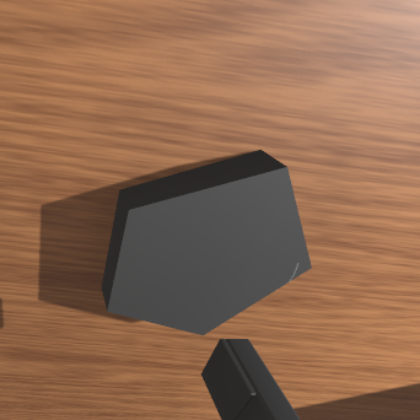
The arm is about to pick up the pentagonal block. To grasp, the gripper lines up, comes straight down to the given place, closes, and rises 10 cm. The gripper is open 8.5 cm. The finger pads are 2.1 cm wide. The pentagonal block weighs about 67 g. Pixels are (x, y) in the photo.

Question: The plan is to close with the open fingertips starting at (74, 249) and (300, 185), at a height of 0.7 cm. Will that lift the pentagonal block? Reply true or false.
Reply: true
